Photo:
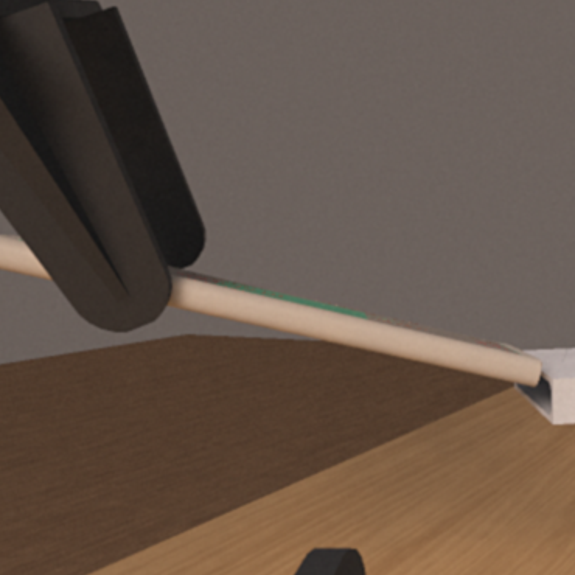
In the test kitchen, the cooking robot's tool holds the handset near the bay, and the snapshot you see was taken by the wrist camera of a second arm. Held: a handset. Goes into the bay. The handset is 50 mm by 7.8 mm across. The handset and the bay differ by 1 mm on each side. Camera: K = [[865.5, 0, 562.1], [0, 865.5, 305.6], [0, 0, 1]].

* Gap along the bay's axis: 3 mm
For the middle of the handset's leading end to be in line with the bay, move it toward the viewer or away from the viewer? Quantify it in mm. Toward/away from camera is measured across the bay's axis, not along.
Can't tell exactly from this view: probably between 2 mm toward and 8 mm away. I'd look again from closer, or from another side.
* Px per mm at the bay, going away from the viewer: 0.7
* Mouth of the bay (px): (531, 384)
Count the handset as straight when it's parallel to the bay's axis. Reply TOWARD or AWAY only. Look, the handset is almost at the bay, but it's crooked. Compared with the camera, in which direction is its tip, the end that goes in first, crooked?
AWAY
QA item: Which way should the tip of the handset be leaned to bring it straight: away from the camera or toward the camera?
The tip should be leaned 2° toward the camera.
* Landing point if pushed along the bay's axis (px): (530, 364)
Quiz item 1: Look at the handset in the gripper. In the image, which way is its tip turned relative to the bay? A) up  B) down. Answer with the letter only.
B
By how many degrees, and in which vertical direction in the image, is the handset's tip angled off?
15° down
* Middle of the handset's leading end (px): (521, 364)
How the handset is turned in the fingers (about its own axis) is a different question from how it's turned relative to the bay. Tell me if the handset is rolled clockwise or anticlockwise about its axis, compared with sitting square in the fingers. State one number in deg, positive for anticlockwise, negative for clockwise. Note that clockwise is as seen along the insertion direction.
15
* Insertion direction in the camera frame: [0.97, -0.03, 0.25]
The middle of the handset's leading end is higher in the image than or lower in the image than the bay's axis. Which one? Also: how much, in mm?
6 mm higher
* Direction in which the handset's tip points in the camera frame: [0.94, 0.23, 0.26]
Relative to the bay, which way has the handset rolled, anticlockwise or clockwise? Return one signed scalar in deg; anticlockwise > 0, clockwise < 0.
2
